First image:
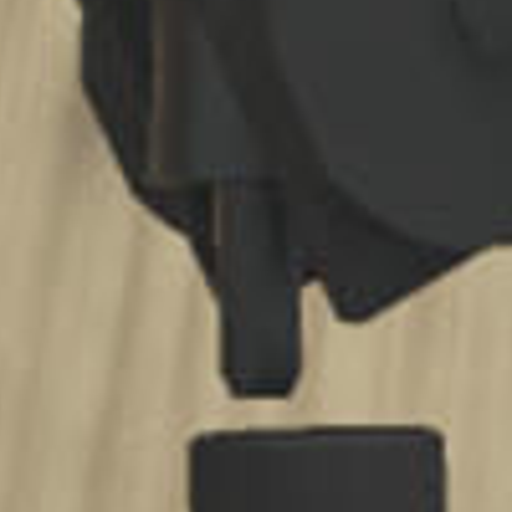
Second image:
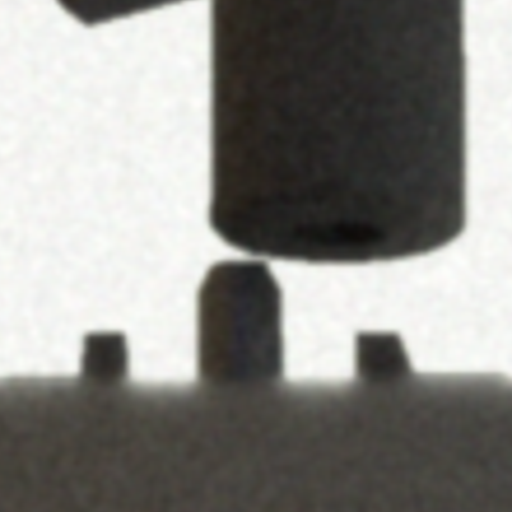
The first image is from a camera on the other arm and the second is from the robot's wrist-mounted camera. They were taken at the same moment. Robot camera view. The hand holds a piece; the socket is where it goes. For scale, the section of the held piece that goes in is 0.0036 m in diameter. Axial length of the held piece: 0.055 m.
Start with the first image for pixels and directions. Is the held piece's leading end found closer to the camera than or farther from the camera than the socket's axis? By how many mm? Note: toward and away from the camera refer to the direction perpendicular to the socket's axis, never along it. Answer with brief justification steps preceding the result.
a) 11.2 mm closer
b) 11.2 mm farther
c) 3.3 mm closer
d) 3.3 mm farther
The first image: tip at (261, 398), socket at (315, 430)
The second image: tip at (239, 265), socket at (338, 234)
Let g be the gap along the axis, d the offset away from the first image's camera, and s the offset to the right in the first image
s ≈ -2.2 mm
In the first image it looks 1.4 mm out along the axis: 1.0 g + 0.04 d = 1.4
In the second image it looks -4.0 mm across the axis (right is positive): -0.86 d + 0.51 s = -4.0
Solving: g = 1.3 mm, d = 3.3 mm
Final answer: d
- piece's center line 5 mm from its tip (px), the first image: (259, 278)
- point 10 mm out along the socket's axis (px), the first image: (308, 184)
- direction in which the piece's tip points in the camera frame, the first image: [0.02, 0.99, -0.14]
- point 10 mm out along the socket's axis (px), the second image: (338, 477)
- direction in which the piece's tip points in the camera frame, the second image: [-0.01, -0.97, 0.25]
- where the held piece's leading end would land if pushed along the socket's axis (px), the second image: (239, 236)
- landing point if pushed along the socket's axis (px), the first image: (262, 428)
